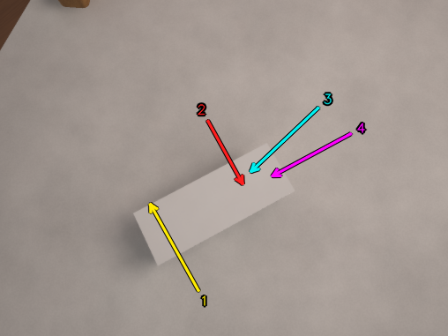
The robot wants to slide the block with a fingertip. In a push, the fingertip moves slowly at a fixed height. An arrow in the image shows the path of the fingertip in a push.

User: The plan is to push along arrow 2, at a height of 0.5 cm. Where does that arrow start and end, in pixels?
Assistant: From (207, 120) to (242, 183)

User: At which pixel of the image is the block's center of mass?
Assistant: (215, 204)

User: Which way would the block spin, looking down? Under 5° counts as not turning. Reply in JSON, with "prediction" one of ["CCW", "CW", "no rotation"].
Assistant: {"prediction": "CW"}
